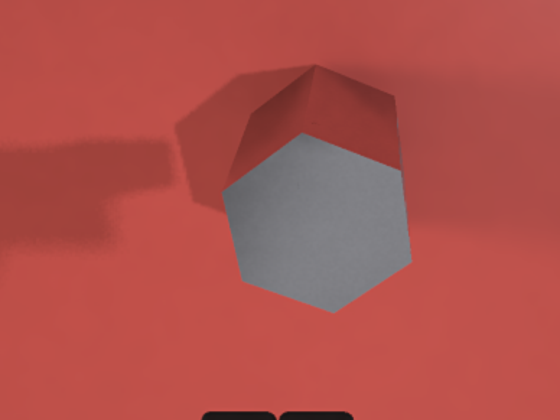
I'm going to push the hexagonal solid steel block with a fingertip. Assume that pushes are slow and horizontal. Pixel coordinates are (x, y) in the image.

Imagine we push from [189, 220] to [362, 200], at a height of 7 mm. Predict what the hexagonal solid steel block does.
It slides, and turns counterclockwise by about 60° (seen from above).
